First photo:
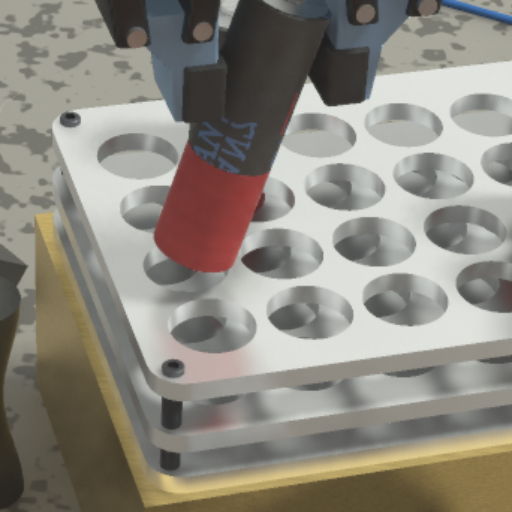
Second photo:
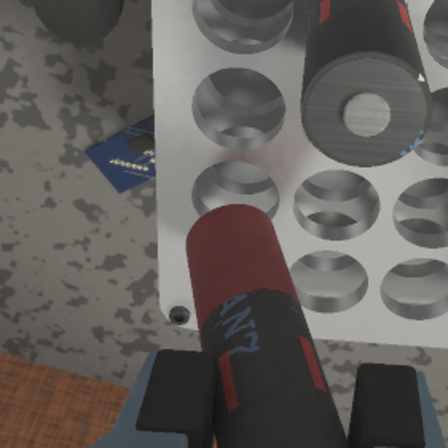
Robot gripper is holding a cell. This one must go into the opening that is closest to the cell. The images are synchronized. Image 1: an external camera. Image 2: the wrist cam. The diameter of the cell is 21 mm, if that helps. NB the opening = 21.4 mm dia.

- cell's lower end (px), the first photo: (193, 248)
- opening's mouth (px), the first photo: (186, 265)
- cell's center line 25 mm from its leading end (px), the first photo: (226, 162)
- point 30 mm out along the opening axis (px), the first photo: (190, 164)
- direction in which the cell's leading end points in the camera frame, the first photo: [-0.33, 0.76, 0.56]
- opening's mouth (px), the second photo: (235, 198)
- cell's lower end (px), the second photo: (230, 239)
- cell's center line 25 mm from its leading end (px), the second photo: (250, 318)
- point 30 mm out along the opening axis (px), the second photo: (215, 287)
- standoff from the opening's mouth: 9.0 mm
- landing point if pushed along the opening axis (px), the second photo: (235, 215)
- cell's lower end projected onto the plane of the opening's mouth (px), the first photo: (192, 278)

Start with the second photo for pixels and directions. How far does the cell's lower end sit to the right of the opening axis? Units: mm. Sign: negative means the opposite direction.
+0.9

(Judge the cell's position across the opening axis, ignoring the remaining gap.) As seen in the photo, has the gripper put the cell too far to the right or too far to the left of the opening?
It has put it too far to the right.

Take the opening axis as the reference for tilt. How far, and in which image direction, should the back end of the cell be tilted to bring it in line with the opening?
17° to the left

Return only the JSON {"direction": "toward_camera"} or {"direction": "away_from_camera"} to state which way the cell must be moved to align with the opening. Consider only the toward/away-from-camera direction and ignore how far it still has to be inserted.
{"direction": "toward_camera"}

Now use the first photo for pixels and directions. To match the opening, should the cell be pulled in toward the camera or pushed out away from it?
Pushed out

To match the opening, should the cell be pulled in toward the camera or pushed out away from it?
Pushed out
